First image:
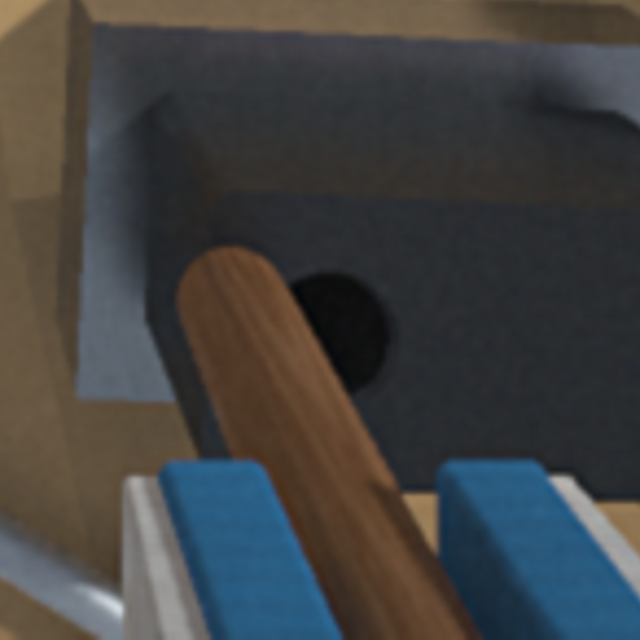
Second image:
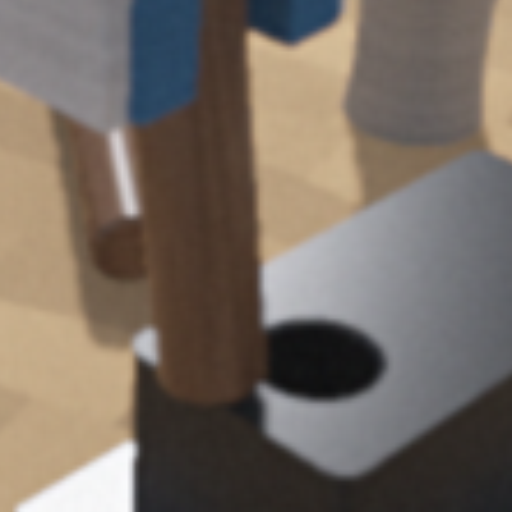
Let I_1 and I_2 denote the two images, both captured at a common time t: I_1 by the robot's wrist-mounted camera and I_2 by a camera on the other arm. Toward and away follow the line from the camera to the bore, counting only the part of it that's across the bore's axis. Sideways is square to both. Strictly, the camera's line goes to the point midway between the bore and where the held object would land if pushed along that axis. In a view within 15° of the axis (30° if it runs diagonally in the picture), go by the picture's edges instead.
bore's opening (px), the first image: (329, 341)
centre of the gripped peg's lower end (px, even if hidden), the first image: (230, 299)
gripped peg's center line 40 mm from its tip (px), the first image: (368, 598)
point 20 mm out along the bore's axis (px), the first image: (421, 489)
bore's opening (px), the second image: (315, 358)
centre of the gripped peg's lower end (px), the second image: (213, 377)
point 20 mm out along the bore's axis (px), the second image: (331, 197)
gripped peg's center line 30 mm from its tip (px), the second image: (193, 124)
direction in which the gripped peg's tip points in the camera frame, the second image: [0.07, 0.78, 0.63]
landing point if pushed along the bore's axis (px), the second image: (213, 382)
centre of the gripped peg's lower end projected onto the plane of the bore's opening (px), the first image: (228, 295)
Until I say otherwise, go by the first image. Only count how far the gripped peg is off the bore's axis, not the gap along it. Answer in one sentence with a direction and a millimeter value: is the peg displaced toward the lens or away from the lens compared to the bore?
It is displaced 10 mm toward the lens.
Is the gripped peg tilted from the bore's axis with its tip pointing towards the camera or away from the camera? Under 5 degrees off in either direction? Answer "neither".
away
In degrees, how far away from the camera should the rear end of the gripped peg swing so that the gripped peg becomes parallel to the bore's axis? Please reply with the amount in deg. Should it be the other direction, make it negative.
6
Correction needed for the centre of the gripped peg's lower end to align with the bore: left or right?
right
